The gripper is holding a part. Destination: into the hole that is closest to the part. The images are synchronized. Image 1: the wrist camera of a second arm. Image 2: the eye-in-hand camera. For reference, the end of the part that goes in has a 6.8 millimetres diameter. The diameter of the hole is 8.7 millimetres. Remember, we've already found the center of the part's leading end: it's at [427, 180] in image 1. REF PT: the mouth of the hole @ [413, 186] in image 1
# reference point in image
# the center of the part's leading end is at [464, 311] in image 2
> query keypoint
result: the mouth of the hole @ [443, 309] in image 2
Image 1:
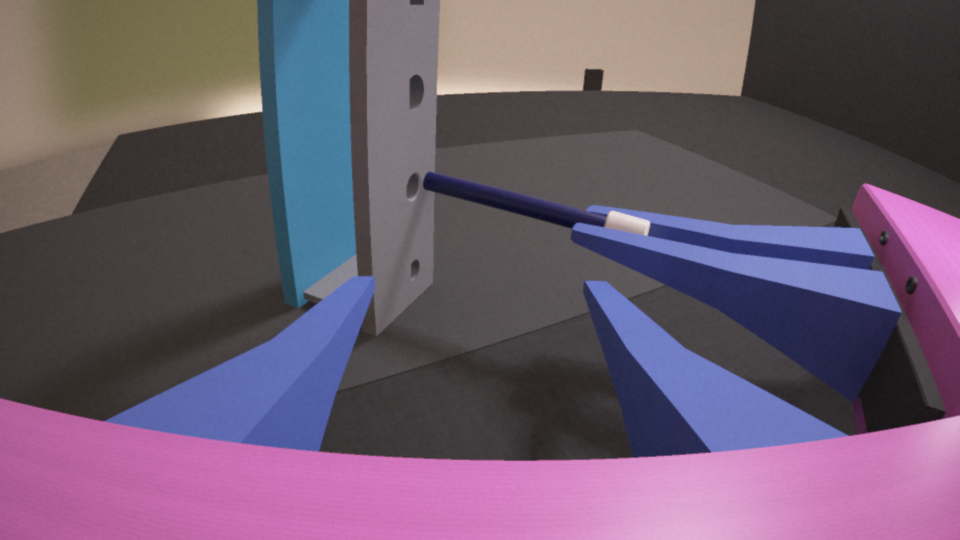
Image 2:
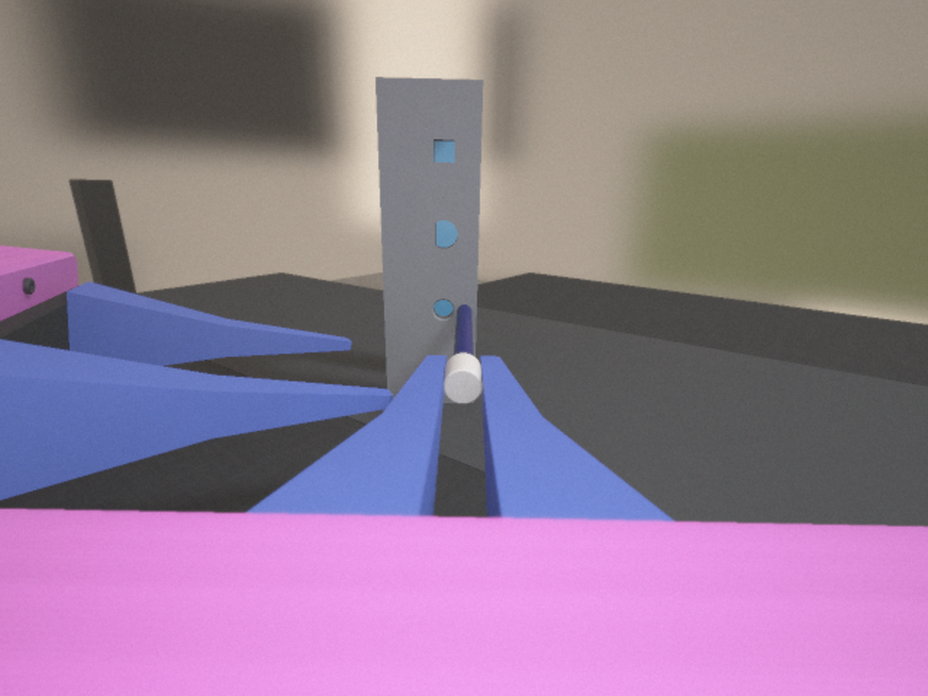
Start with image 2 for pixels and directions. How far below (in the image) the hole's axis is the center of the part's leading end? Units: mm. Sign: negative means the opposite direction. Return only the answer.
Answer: 0.8
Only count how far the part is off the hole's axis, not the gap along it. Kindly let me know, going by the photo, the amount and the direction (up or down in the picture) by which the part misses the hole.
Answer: Down, 0.8 mm
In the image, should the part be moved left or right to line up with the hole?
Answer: Left
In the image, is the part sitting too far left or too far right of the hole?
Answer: Right
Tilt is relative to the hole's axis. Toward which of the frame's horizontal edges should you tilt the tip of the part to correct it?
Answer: Toward the bottom edge
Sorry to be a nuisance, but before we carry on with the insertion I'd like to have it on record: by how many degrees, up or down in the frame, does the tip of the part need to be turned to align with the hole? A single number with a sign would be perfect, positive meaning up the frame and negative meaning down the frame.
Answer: -2°
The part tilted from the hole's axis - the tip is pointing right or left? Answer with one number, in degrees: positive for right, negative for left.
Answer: 1
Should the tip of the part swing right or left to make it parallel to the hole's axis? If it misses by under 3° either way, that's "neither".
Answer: neither
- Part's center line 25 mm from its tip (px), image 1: [492, 197]
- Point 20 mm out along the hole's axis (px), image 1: [467, 198]
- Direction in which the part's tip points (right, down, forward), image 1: [-0.90, -0.28, 0.33]
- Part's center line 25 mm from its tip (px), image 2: [463, 329]
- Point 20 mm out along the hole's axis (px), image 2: [442, 321]
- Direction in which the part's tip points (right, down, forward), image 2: [0.01, -0.35, 0.94]
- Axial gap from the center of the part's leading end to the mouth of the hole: 0.3 mm
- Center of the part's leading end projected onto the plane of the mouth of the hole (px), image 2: [464, 311]
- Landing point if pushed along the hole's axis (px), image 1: [427, 180]
